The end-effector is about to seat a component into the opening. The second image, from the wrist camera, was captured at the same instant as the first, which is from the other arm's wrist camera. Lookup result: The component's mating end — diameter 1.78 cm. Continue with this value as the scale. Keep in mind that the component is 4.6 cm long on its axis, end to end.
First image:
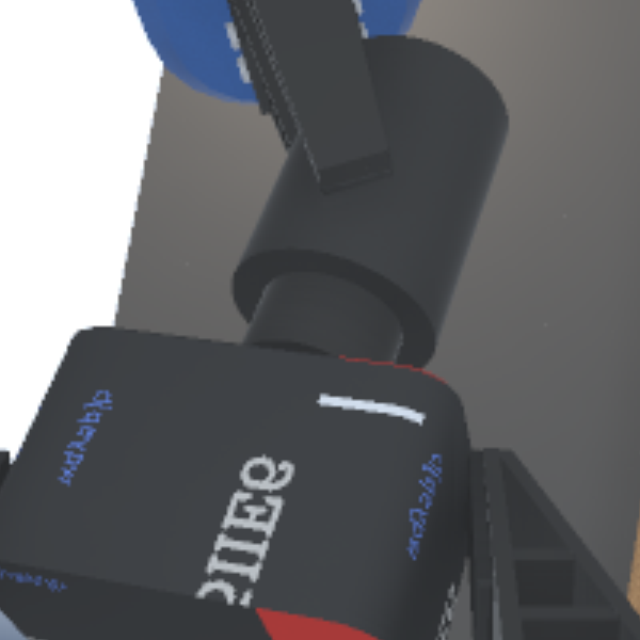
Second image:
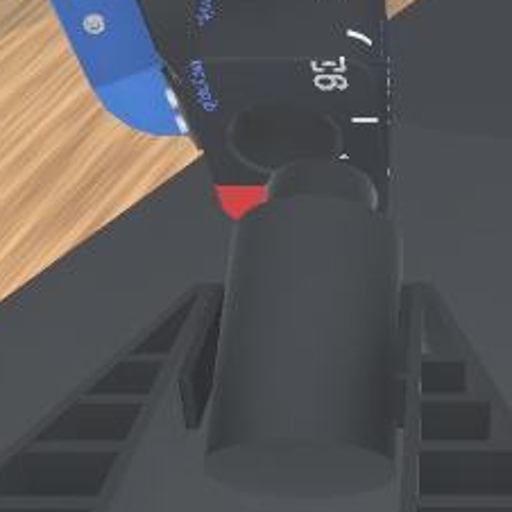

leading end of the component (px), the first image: (307, 382)
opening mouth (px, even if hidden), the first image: (259, 412)
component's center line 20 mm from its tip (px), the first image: (358, 253)
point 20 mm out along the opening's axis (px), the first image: (310, 272)
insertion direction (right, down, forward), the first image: [-0.24, 0.80, -0.55]
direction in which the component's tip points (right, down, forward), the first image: [-0.28, 0.79, -0.54]
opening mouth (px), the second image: (285, 142)
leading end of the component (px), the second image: (321, 190)
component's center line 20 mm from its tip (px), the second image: (313, 300)
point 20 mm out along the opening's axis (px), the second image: (273, 244)
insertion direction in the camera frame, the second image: [0.00, -0.83, 0.56]
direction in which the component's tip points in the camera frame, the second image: [-0.01, -0.85, 0.53]
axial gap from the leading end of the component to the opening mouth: 8.6 mm
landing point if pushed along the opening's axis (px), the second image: (325, 148)
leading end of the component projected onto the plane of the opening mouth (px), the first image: (285, 444)

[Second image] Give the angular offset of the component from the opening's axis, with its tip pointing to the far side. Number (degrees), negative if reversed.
-2

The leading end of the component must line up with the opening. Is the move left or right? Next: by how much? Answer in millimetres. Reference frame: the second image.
6.6 mm left

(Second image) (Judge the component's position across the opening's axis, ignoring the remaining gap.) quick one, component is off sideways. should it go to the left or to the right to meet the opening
to the left

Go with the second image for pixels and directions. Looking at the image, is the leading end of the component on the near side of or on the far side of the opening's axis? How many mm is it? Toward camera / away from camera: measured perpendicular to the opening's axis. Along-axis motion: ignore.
0.4 mm to the far side
